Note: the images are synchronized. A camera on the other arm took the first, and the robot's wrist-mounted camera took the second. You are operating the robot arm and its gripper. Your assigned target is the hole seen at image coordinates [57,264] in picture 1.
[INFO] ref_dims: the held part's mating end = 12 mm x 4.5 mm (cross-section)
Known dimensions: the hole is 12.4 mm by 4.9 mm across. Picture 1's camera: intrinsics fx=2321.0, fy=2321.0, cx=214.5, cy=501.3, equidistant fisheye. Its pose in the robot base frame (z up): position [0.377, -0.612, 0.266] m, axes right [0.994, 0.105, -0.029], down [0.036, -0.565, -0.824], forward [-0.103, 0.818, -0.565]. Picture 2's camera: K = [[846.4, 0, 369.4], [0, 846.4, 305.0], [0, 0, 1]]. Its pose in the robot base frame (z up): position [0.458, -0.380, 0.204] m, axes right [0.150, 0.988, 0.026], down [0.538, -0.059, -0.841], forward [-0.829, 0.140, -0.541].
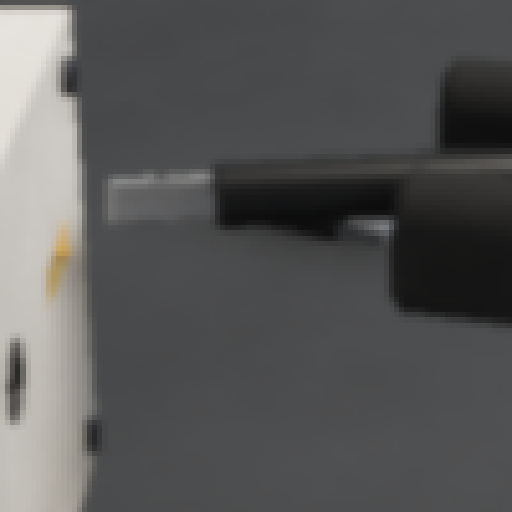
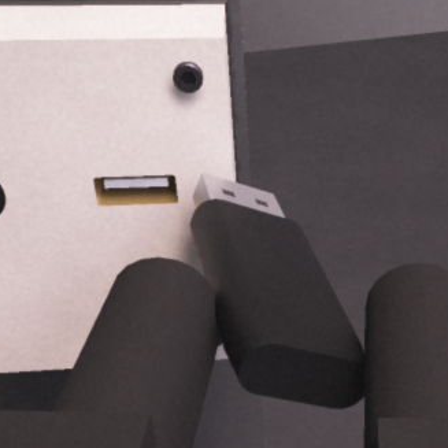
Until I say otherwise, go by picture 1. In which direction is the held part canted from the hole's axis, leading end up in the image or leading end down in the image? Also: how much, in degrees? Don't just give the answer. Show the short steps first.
Leading end at [108, 201]
30 mm back along its center line: [374, 187]
If it were straight, that would be at [375, 209]
The difference has a component of 22.2 px up in the image
At about 8.89 px/mm, that's 22.2 / 8.89 = 2.5 mm
Its back end leans asin(2.5 / 30) = 5° that way, so its leading end points down in the image
So: down, 5 degrees
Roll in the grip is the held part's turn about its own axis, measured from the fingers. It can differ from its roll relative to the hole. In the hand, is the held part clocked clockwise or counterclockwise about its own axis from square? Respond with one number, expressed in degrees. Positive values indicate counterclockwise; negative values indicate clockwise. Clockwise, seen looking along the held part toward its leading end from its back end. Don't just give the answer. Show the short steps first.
Across its leading end, its midline runs from [107, 181] to [109, 221]
Square in the fingers, that would run from [107, 183] to [109, 219]
So it's rolled about 24° clockwise
So: -24
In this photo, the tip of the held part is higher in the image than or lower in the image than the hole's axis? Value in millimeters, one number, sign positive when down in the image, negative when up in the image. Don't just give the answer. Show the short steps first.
Leading end at [108, 201], hole at [57, 264]
Gap along the axis ≈ 3.2 mm
Pushed straight in, it lands at [80, 201]
Its miss has a component of 64.3 px up in the image
Scale that way ≈ 9.06 px/mm
Offset = 64.3 / 9.06 = 7.1 mm
So: -7.1
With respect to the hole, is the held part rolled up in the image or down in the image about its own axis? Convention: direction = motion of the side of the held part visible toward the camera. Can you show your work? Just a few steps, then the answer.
Across its leading end, its midline runs from [107, 181] to [109, 221]
Matched to the hole, that would run from [107, 183] to [109, 219]
So it's rolled about 24° up in the image
So: up
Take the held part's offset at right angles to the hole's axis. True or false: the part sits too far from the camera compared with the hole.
True
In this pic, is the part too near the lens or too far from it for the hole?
Too far
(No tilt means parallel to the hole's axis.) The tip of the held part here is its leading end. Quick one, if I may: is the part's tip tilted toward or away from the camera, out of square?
Toward
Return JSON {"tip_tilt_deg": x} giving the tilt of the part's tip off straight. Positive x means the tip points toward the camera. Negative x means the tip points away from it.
{"tip_tilt_deg": 8}
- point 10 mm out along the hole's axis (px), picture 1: [149, 267]
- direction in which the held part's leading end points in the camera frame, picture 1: [-1.00, 0.06, -0.01]
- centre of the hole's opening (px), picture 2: [136, 190]
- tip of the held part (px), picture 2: [233, 195]
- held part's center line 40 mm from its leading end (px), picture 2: [290, 336]
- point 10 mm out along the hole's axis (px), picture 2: [130, 219]
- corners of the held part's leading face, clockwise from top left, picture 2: [201, 171], [274, 193], [263, 218], [191, 197]
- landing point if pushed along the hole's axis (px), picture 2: [233, 186]
